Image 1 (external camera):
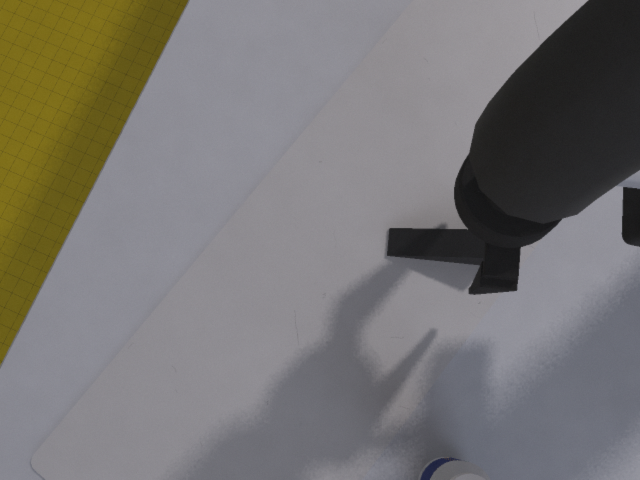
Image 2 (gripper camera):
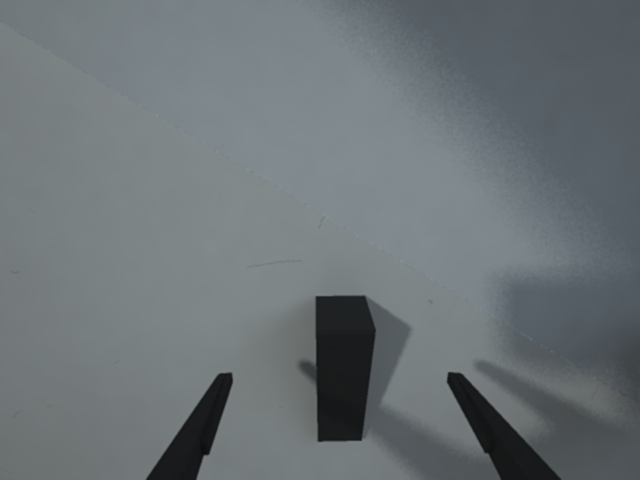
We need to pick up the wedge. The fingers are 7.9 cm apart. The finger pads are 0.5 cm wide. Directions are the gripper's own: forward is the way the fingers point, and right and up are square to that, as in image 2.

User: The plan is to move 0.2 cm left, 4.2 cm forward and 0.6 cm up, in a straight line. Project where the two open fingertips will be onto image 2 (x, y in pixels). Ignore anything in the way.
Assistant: [247, 307] and [412, 307]

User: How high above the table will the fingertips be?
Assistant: -0.6 cm

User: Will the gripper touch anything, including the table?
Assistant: Yes
